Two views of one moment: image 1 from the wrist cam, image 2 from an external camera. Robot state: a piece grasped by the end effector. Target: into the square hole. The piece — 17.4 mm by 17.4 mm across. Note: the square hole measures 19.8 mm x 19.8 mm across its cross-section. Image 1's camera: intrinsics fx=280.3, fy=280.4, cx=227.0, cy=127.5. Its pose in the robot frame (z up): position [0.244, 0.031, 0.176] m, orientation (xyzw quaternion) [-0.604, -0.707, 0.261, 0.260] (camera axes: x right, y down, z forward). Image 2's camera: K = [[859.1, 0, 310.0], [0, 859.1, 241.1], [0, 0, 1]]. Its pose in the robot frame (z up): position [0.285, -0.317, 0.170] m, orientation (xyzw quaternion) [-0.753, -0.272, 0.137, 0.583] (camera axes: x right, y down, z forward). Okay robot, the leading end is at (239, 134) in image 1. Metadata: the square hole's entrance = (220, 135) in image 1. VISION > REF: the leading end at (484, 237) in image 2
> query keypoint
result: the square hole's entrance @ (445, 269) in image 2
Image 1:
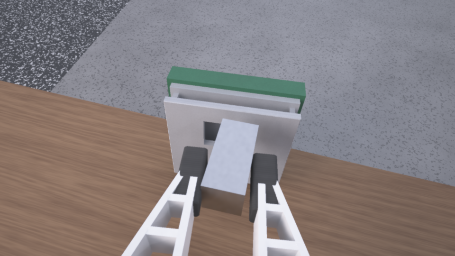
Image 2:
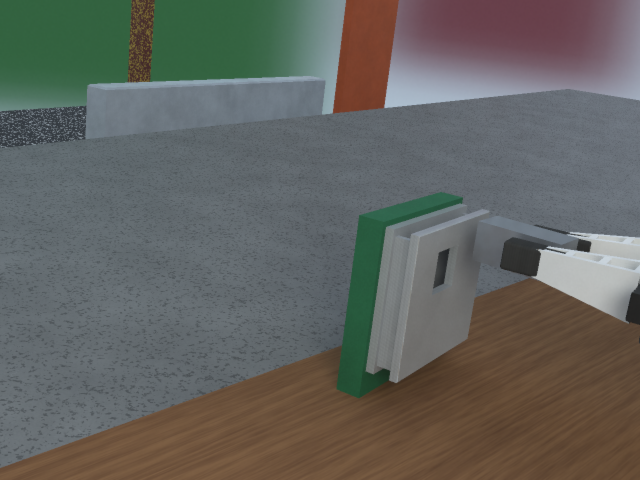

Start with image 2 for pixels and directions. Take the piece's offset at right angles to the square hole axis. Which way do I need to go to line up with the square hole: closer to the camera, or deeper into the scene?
Closer to the camera.

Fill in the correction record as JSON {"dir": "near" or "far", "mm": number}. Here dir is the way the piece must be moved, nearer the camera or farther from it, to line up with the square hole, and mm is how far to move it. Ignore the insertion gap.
{"dir": "near", "mm": 5.3}

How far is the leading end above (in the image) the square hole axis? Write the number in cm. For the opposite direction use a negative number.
1.83

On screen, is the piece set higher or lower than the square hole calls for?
higher

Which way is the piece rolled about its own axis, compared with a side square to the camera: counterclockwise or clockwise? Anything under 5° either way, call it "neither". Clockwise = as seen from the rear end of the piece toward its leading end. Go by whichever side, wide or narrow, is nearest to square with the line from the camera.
Counterclockwise

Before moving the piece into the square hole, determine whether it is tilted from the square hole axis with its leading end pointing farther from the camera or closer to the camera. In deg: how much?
4° farther

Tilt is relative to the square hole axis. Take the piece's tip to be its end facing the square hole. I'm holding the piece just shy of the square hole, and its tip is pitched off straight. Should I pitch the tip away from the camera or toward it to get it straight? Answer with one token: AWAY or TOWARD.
TOWARD

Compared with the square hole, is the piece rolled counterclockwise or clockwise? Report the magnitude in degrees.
0°
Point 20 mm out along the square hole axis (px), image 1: (214, 164)
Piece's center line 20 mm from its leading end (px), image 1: (230, 166)
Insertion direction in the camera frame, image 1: [0.14, -0.72, 0.68]
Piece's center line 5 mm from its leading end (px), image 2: (494, 240)
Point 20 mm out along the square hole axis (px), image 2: (487, 282)
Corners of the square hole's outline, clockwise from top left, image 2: (438, 252), (458, 244), (451, 285), (431, 295)
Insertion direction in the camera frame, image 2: [-0.81, -0.25, 0.52]
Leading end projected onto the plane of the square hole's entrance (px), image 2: (461, 231)
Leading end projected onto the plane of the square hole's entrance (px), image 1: (241, 118)

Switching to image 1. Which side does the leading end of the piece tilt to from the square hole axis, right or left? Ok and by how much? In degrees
4° right

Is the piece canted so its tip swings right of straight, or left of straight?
Right

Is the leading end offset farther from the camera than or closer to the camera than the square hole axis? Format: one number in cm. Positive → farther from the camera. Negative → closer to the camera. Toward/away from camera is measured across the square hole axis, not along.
-1.66
